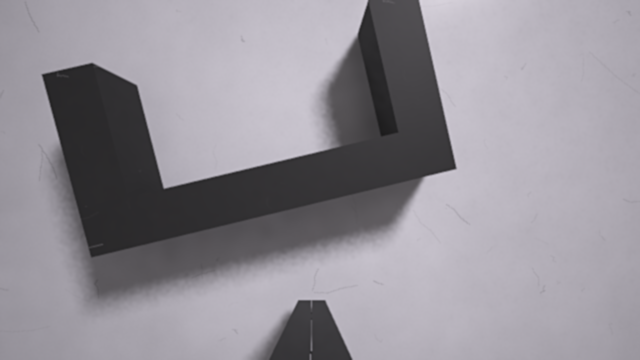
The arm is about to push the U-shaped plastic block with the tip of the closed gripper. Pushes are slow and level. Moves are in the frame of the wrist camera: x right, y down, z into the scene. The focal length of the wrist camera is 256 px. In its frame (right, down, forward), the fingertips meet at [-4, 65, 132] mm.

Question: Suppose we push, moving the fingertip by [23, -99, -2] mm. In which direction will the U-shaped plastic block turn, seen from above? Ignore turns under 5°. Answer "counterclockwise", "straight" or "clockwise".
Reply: counterclockwise

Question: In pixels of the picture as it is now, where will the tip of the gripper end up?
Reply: [357, 112]

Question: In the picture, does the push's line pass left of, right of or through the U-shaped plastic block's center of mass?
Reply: Right of it

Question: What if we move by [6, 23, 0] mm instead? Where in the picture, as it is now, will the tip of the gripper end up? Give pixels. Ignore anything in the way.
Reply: [322, 350]

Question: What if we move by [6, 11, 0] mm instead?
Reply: [323, 326]
